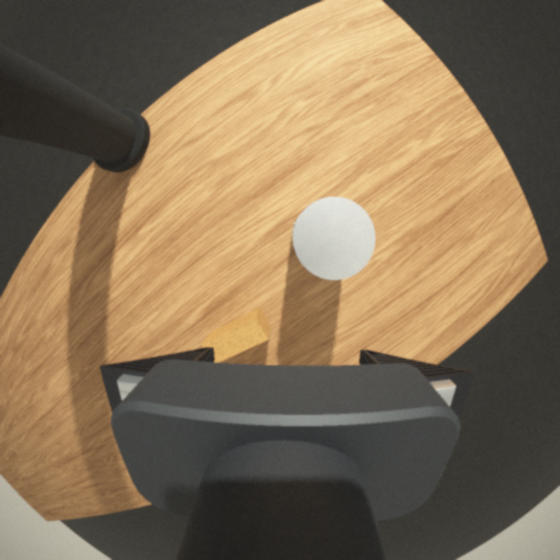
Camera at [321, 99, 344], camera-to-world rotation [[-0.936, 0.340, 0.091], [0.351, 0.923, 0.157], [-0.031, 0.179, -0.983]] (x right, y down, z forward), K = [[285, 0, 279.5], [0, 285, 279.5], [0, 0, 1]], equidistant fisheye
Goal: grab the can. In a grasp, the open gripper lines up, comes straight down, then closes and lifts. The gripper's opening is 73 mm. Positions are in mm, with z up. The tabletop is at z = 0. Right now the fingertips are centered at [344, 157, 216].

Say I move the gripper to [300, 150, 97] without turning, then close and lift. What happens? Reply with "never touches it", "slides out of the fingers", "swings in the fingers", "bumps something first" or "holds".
slides out of the fingers

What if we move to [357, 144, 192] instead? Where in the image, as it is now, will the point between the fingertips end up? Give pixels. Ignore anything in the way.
[256, 325]

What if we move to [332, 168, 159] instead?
[308, 329]

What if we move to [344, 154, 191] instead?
[285, 333]

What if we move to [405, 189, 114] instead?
[236, 357]
